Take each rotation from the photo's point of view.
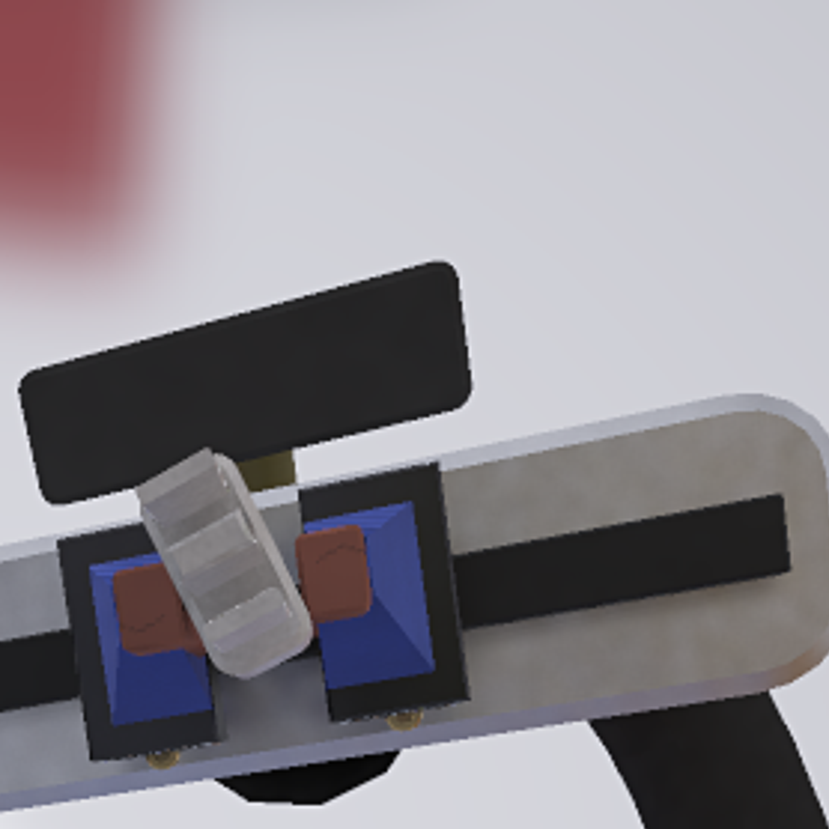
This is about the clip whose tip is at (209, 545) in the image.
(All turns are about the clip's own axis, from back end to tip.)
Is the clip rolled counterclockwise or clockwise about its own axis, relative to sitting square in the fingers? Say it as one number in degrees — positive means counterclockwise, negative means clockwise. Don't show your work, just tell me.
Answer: +18
